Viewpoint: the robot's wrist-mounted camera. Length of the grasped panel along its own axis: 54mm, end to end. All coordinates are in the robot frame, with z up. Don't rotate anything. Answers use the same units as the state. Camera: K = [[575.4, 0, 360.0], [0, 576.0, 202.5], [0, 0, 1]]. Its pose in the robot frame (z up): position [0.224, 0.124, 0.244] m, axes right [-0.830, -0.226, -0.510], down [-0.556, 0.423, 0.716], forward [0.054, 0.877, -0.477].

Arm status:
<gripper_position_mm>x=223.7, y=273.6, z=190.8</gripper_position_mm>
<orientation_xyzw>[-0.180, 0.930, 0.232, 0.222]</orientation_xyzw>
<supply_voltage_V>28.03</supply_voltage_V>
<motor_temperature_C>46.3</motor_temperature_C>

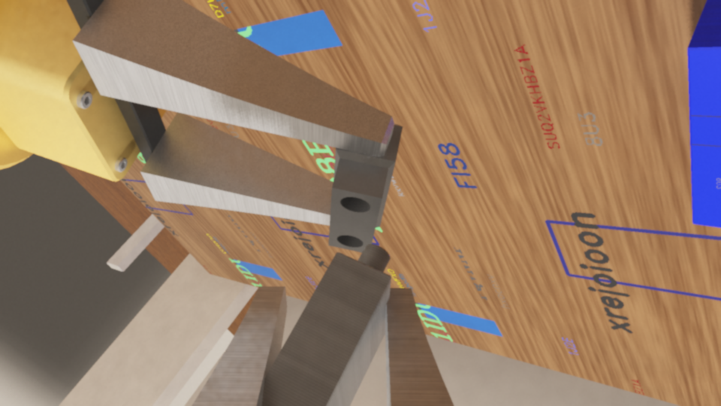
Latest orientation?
[-0.180, 0.930, 0.232, 0.222]
